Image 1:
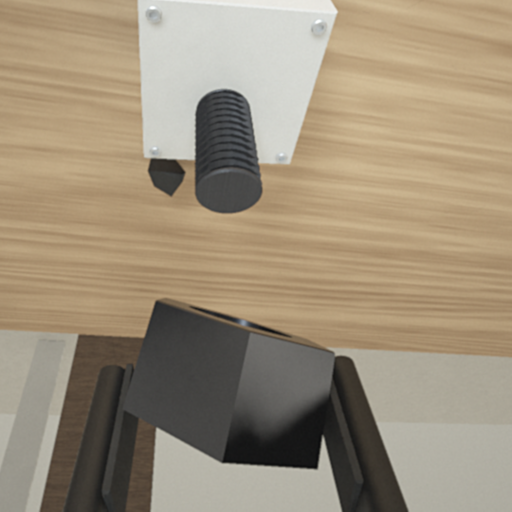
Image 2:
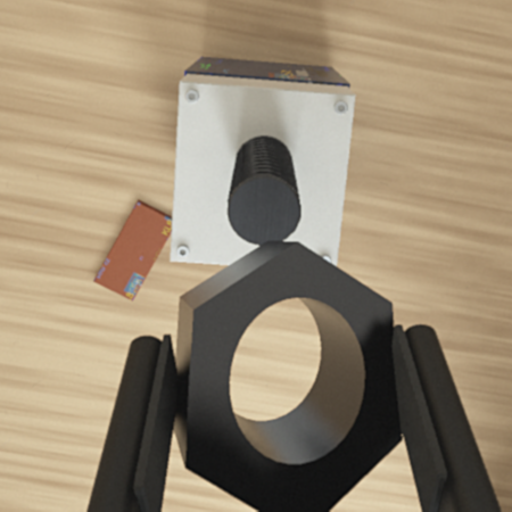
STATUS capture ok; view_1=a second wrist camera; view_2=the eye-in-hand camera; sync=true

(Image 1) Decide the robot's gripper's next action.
Tilt the held hex nut's rear end 19 degrees right and 26 degrees to the near side, pivoting on its leading end. Shift the held hex nut 9.6 mm to the far side. Then push it straight on.

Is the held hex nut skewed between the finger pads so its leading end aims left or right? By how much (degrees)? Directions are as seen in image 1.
Right, 17 degrees

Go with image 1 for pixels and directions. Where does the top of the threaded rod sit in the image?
(229, 194)

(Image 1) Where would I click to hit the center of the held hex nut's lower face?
(239, 321)

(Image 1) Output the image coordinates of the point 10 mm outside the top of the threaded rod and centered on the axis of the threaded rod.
(230, 217)

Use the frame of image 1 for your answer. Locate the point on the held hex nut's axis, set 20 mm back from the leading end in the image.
(217, 418)

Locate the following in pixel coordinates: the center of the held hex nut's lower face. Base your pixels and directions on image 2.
(266, 351)

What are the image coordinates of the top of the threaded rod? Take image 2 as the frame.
(264, 212)

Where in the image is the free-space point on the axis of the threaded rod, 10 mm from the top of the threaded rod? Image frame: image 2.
(264, 227)

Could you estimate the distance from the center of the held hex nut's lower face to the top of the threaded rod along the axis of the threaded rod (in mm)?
47.1 mm

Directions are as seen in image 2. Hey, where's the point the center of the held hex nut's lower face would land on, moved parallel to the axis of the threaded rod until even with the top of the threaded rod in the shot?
(265, 241)

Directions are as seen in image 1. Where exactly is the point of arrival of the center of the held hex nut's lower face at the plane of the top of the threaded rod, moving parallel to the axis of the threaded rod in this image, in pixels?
(228, 174)

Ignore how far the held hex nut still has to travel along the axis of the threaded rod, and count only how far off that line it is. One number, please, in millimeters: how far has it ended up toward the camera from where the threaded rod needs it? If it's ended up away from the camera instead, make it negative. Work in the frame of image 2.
-9.6 mm
